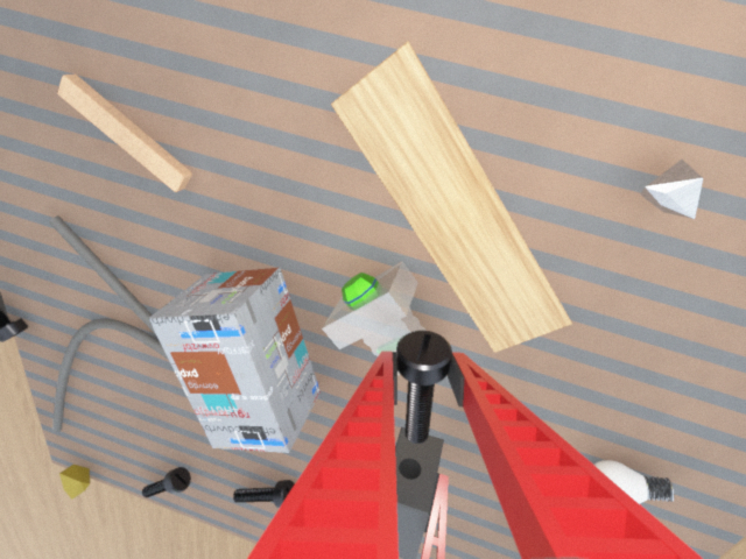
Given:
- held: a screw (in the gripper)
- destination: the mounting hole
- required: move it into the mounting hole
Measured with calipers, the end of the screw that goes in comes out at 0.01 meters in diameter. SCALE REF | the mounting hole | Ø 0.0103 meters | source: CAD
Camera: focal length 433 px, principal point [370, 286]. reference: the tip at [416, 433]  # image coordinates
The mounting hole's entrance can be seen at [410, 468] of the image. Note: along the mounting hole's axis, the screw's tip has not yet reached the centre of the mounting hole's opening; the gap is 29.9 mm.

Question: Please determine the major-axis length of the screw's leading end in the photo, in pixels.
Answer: 24 px
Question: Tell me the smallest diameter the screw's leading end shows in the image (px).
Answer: 20 px
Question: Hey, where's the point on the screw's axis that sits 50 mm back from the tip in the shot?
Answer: [424, 347]
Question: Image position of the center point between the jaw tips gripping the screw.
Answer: [421, 364]
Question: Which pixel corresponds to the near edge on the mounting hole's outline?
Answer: [407, 479]
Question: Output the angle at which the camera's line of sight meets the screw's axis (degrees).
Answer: 34°
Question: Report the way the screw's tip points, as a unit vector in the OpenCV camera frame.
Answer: [0.01, 0.80, 0.61]
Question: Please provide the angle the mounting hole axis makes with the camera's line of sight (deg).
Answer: 30°
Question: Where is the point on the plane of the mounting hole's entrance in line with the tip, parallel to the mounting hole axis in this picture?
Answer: [408, 472]
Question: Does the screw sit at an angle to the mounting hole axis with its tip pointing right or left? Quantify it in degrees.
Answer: Right, 4°
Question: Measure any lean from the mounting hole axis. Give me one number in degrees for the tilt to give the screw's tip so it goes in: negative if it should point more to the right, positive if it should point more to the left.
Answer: +4°
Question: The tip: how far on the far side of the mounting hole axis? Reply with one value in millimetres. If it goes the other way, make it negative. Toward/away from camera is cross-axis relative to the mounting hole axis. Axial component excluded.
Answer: -2
